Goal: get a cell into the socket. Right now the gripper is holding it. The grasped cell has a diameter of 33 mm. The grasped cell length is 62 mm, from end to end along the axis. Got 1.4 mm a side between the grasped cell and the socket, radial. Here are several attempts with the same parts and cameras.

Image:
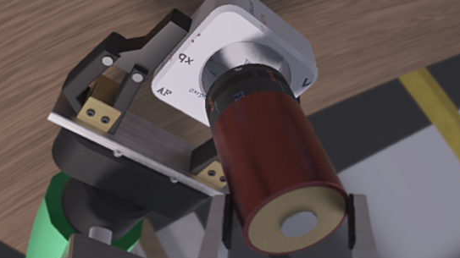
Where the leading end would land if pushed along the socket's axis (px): [246, 79]
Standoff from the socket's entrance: 13 mm

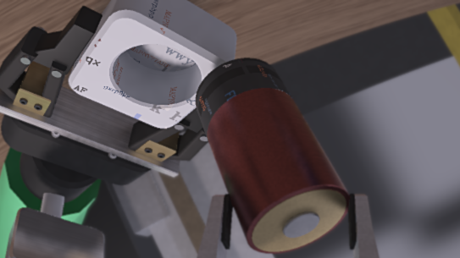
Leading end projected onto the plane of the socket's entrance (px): [238, 80]
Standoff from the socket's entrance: 7 mm

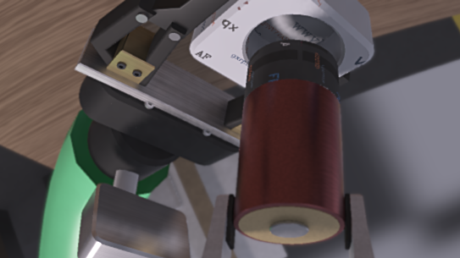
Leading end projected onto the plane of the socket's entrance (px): [293, 58]
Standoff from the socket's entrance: 7 mm

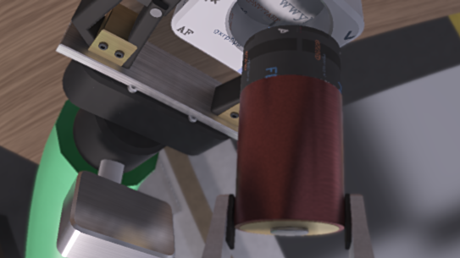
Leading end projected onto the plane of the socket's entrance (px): [292, 33]
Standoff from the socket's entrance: 10 mm

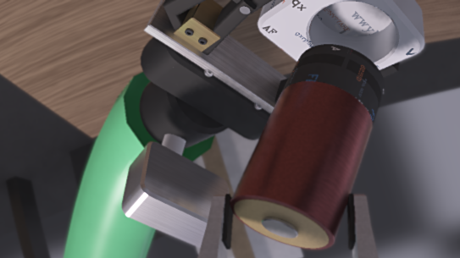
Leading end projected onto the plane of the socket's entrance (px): [345, 30]
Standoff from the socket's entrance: 26 mm

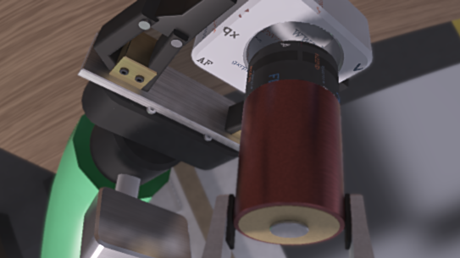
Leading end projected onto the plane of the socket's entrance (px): [293, 58]
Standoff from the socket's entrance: 7 mm

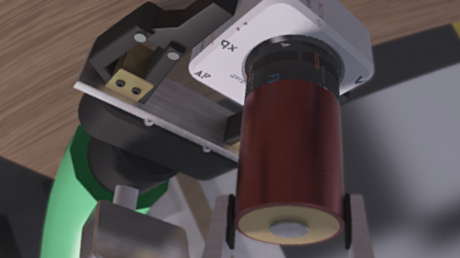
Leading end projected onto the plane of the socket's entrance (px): [293, 71]
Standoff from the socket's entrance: 0 mm

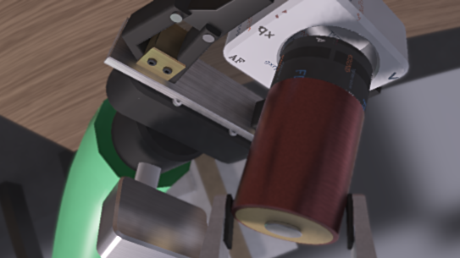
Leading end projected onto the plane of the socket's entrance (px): [327, 57]
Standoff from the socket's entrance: 4 mm
